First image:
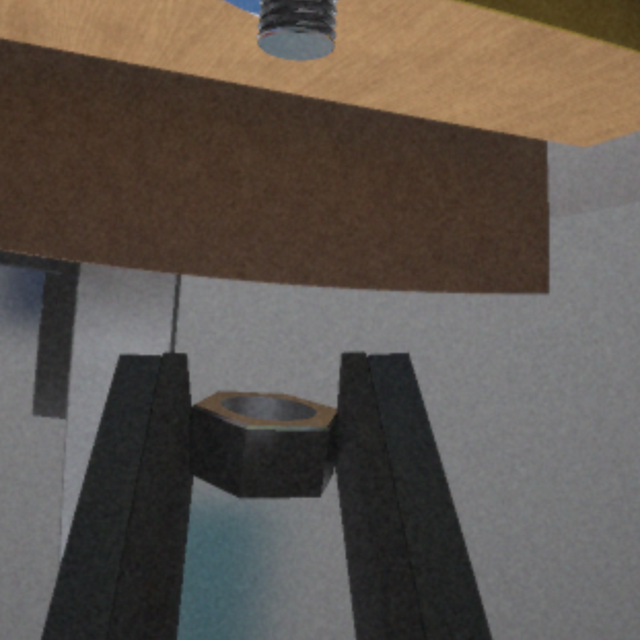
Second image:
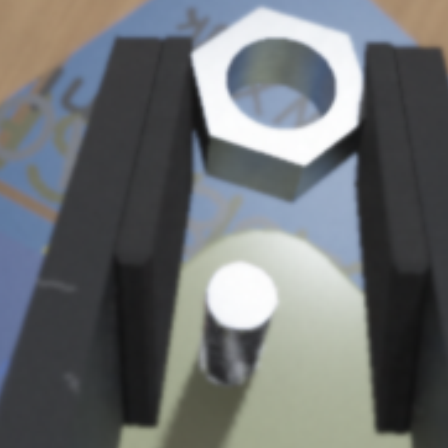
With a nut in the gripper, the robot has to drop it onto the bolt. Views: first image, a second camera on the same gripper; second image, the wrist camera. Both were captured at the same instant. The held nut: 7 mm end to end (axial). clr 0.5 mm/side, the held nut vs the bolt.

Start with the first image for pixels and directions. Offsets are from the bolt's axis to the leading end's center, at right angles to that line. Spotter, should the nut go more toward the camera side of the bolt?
Yes

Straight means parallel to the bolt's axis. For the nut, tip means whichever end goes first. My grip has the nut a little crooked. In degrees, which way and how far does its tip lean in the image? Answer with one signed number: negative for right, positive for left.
-2°

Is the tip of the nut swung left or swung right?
It's swung right.

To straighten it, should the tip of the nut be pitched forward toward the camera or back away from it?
The tip should be pitched back away from the camera.

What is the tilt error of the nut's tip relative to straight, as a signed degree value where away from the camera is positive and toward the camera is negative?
-5°

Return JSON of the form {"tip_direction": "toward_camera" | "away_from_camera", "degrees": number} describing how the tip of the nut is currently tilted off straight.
{"tip_direction": "toward_camera", "degrees": 5}
